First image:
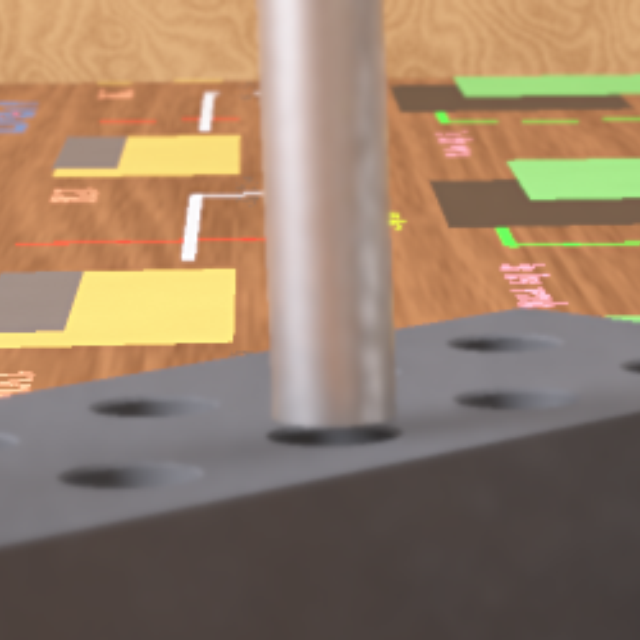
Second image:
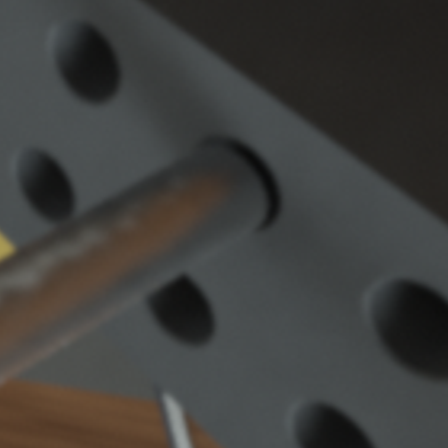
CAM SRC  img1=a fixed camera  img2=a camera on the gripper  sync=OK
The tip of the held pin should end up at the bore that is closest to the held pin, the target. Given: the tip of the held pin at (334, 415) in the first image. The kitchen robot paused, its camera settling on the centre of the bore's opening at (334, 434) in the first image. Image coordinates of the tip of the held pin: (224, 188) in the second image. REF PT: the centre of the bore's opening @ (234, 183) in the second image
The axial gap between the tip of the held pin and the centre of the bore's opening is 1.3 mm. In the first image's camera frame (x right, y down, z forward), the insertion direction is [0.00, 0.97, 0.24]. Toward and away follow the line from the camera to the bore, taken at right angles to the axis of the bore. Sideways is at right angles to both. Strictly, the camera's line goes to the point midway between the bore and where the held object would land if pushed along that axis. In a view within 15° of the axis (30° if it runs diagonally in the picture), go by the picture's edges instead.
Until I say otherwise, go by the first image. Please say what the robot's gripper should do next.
It's lined up and straight, so guide it straight in.

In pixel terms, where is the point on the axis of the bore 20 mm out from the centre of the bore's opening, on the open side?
(324, 140)

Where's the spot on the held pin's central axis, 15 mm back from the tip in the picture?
(327, 195)

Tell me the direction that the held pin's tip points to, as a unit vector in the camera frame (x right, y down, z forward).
[0.00, 0.97, 0.24]

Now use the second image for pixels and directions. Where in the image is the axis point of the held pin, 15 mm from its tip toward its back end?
(101, 260)

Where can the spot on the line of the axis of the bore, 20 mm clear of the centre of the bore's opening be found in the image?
(68, 279)

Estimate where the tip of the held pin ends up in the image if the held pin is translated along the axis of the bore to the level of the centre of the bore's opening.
(234, 182)

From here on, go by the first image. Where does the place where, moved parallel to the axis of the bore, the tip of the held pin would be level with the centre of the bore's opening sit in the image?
(335, 434)
